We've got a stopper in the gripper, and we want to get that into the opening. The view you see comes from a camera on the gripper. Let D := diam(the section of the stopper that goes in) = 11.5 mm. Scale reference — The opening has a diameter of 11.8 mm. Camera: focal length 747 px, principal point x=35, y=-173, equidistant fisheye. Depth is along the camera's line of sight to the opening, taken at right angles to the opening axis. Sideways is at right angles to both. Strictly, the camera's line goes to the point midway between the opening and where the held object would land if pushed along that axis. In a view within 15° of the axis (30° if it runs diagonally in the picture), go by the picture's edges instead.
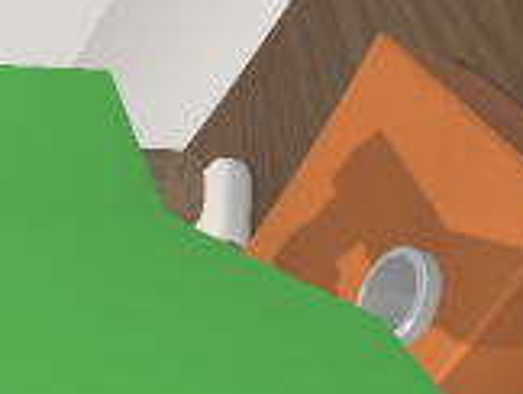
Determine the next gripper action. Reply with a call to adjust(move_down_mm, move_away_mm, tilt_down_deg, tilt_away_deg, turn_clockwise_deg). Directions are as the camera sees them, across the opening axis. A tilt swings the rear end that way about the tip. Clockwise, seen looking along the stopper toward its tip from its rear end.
adjust(5.7, -5.3, -22, 1, 0)
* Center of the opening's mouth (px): x=387, y=296
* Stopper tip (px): x=190, y=188
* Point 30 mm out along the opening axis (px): x=198, y=239
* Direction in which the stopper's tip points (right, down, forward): [0.99, 0.10, 0.14]
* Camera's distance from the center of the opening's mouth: 11.0 cm
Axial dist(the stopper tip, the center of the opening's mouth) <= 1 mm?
No
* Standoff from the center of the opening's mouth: 31.7 mm
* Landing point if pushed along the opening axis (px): x=381, y=252
